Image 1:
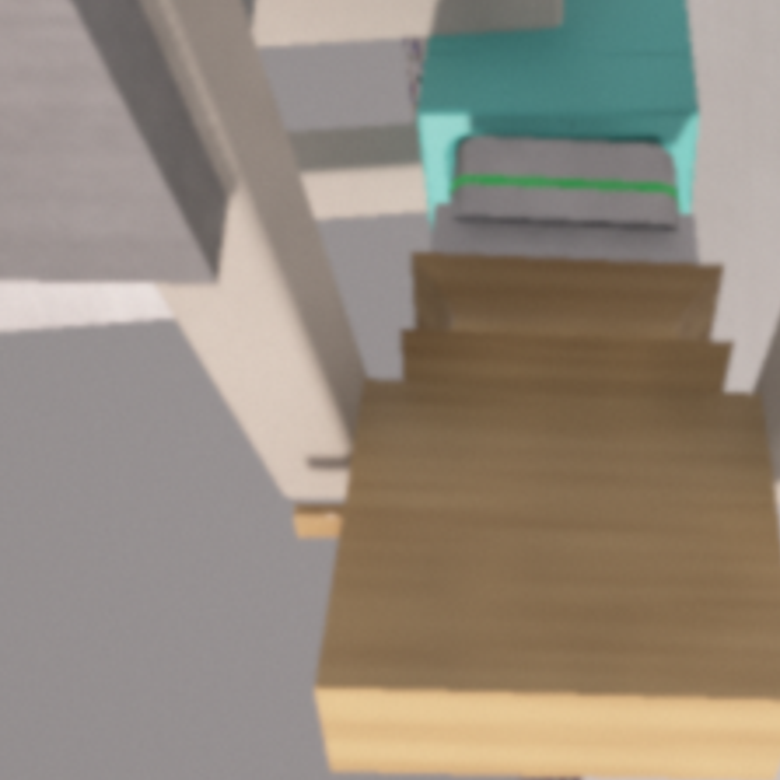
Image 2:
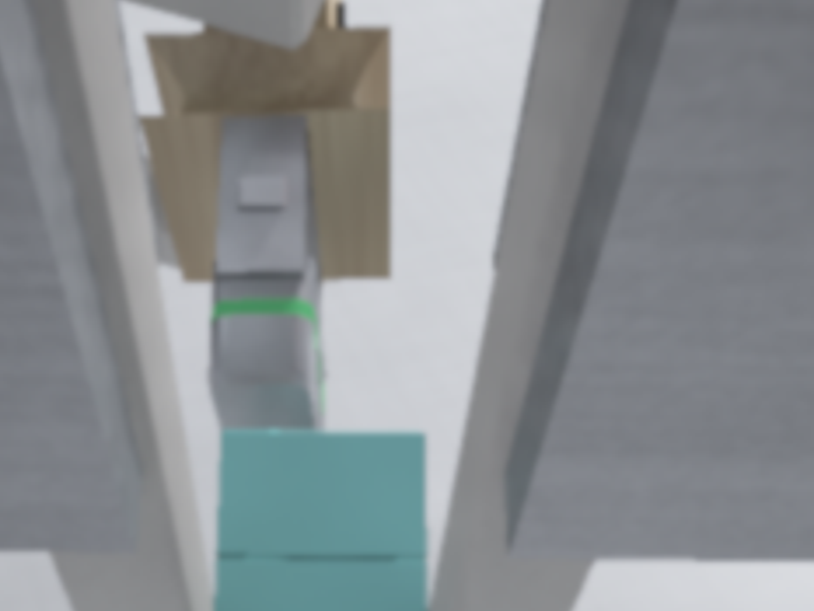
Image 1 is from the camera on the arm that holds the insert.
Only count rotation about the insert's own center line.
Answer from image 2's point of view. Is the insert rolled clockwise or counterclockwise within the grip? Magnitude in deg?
2° counterclockwise
